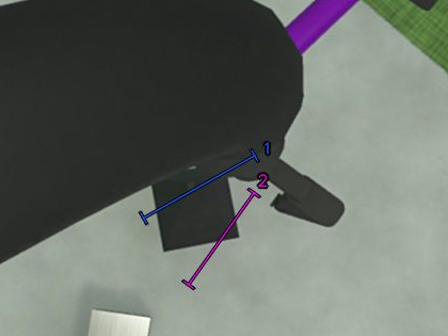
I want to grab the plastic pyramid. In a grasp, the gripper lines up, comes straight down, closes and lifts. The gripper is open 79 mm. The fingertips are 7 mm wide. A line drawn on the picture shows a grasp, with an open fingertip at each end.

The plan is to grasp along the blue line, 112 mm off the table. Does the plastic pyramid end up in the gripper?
Yes
